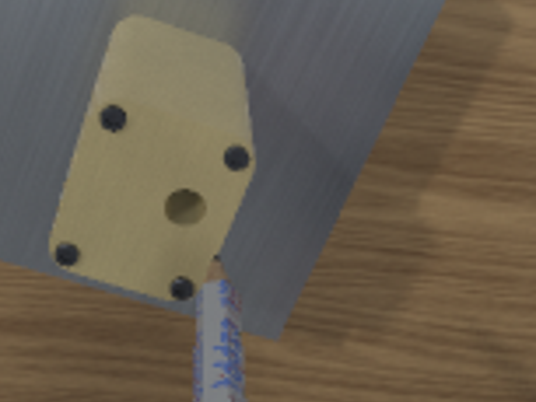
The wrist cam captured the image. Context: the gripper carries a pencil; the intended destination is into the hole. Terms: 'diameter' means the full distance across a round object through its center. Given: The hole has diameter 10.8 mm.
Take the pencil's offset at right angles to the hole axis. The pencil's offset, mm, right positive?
7.2 mm
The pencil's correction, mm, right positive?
-7.2 mm
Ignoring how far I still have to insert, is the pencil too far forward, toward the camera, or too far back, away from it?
It's too far forward.
